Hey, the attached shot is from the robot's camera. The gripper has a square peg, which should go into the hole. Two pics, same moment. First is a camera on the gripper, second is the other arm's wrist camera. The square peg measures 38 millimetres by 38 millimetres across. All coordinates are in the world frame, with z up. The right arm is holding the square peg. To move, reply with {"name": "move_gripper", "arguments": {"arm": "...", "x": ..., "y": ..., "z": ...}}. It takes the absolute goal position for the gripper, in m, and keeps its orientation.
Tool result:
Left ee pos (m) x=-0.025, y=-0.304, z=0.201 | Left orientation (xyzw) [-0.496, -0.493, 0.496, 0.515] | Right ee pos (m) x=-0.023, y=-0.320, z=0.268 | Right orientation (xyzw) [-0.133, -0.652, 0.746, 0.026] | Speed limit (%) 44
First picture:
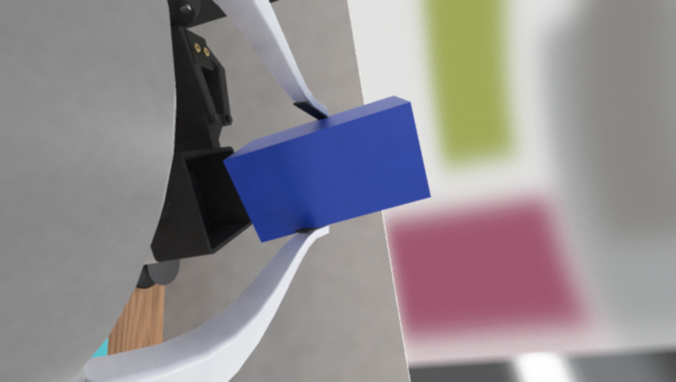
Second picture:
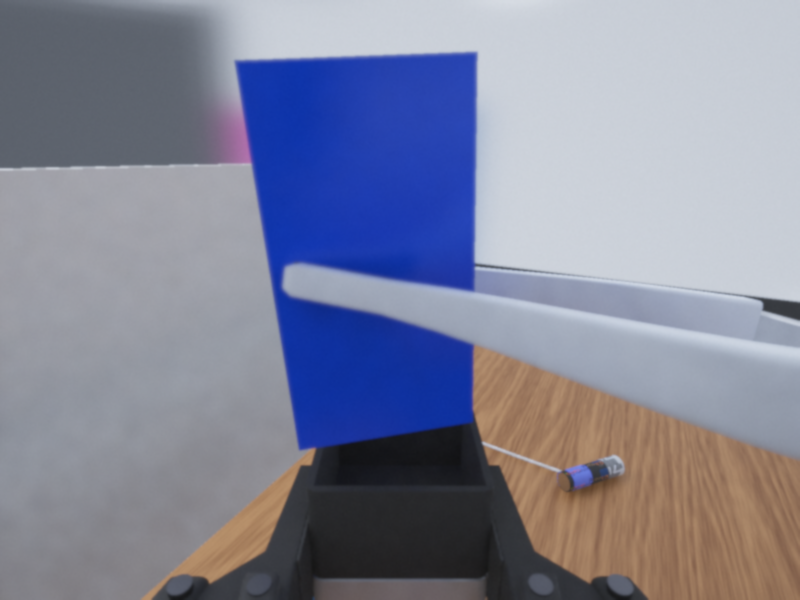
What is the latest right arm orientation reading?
[-0.133, -0.652, 0.746, 0.026]
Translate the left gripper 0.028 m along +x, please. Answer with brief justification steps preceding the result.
Now at x=-0.025, y=-0.304, z=0.201
Move by x=0.028, y=0.000, z=0.000
x: -0.025 + 0.028 = 0.003
y: -0.304 + 0.000 = -0.304
z: 0.201 + 0.000 = 0.201
So: {"name": "move_gripper", "arguments": {"arm": "left", "x": 0.003, "y": -0.304, "z": 0.201}}
